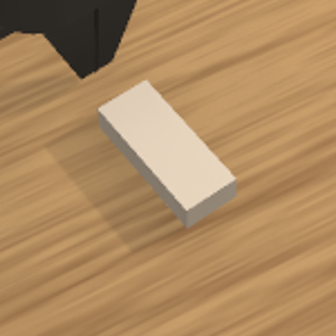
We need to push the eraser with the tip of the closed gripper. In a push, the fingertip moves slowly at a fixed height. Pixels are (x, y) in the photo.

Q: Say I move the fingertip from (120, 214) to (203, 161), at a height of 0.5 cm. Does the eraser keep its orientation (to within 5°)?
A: No
